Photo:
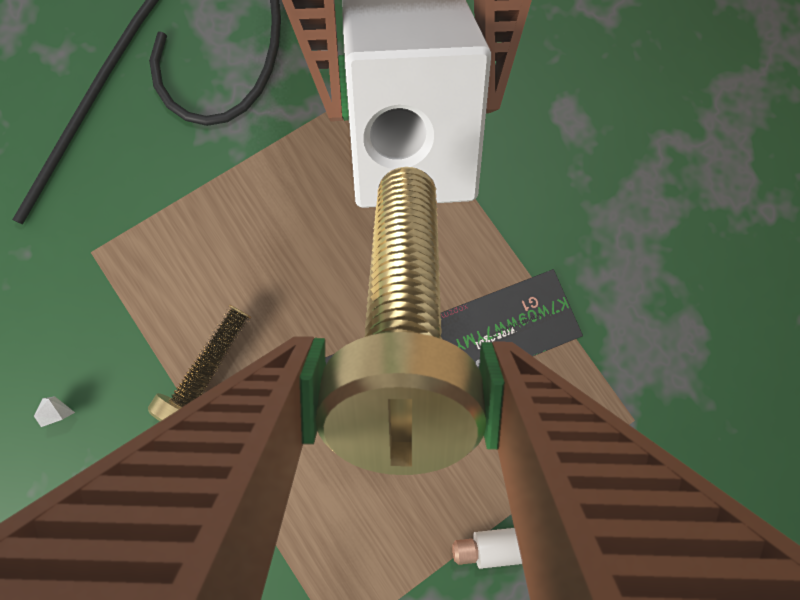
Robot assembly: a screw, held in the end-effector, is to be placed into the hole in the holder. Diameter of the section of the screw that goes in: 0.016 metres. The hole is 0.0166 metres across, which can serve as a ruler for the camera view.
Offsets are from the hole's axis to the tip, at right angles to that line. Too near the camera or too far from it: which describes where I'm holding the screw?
Too far from it.
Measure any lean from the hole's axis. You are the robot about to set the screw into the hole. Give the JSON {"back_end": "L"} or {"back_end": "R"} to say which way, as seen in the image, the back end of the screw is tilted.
{"back_end": "L"}
